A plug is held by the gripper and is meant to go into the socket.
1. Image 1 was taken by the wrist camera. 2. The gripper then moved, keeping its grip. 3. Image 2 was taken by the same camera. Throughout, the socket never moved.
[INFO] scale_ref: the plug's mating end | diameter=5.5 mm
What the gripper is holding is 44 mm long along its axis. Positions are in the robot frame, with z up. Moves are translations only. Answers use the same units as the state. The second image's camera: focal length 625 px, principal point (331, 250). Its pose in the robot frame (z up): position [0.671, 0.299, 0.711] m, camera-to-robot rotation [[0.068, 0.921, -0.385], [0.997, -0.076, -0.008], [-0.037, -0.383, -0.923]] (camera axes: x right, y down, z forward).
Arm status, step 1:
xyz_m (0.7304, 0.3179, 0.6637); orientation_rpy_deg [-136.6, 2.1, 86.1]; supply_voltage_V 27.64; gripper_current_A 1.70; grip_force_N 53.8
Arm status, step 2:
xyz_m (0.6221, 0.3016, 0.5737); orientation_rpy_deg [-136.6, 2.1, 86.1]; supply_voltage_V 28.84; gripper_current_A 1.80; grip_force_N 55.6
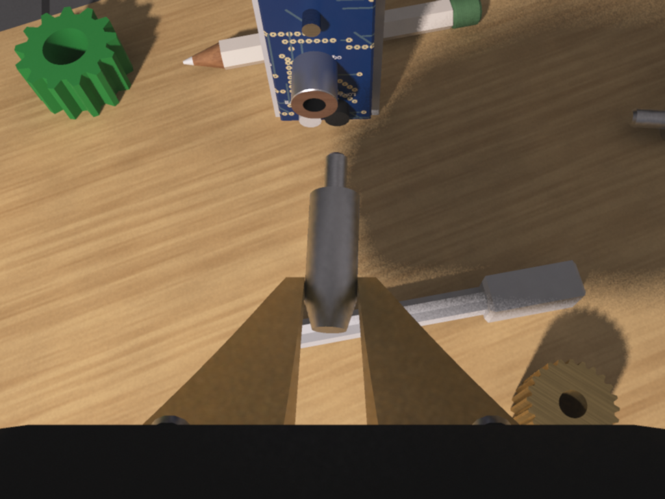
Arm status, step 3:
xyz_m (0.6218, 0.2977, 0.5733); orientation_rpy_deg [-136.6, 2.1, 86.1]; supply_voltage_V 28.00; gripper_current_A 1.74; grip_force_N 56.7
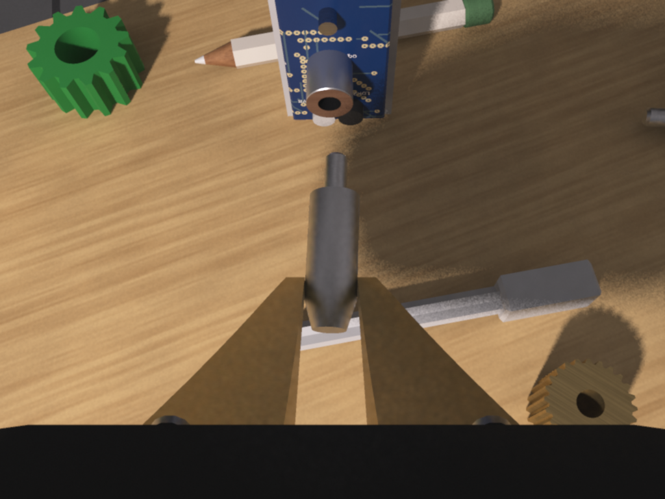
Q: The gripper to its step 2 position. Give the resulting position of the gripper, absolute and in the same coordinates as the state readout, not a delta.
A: (0.6221, 0.3016, 0.5737)
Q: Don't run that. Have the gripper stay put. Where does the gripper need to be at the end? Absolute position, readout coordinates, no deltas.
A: (0.6218, 0.2977, 0.5733)
